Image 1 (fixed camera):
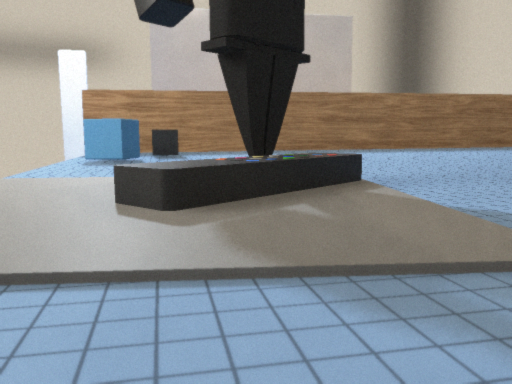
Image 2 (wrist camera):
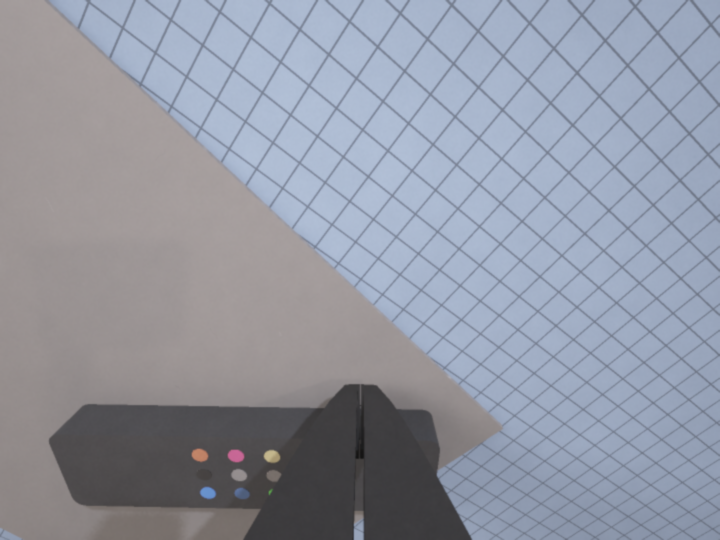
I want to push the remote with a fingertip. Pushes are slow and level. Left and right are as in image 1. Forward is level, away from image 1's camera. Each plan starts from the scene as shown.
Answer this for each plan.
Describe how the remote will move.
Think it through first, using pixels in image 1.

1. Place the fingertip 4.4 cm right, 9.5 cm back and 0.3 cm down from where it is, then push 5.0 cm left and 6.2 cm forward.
Center of mass: (260, 173)
Path: (345, 183) to (253, 173)
Looking along the push, its line passes 1.8 cm right of the center of mass.
Pushing on the right turns it counterclockwise.
Answer: It slides, and turns counterclockwise by about 30° (seen from above).

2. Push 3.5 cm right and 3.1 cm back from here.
Center of mass: (260, 173)
Path: (260, 165) to (314, 168)
Looking along the push, its line passes 5.1 cm left of the center of mass.
Pushing on the left turns it clockwise.
Answer: It slides, and turns clockwise by about 15° (seen from above).
